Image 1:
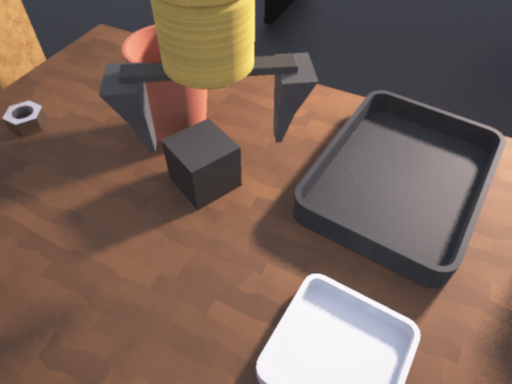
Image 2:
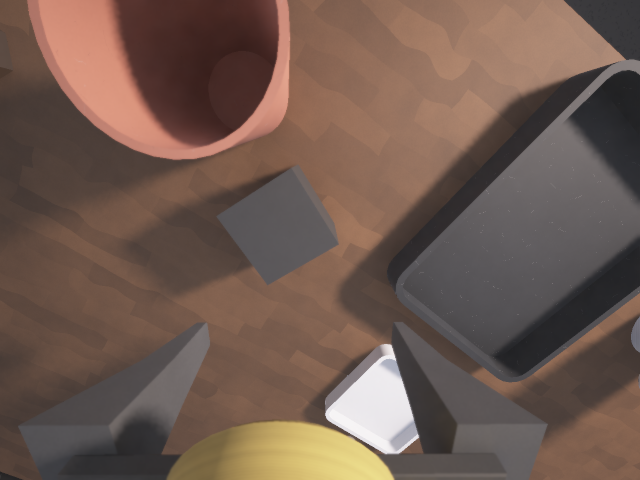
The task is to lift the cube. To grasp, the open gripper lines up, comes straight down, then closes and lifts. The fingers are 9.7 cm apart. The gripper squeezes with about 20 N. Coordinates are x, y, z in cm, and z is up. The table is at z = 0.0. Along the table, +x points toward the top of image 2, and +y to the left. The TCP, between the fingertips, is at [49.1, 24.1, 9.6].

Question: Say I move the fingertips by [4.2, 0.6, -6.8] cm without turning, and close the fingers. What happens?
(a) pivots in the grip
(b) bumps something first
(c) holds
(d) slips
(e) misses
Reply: c

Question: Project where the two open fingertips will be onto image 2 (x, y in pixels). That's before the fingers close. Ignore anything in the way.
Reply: [230, 223] and [364, 223]

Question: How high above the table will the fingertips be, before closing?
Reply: 2.8 cm

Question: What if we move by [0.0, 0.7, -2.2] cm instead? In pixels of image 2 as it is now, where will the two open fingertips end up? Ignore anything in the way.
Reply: [210, 309] and [370, 309]

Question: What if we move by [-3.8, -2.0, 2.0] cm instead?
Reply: [242, 422] and [435, 421]
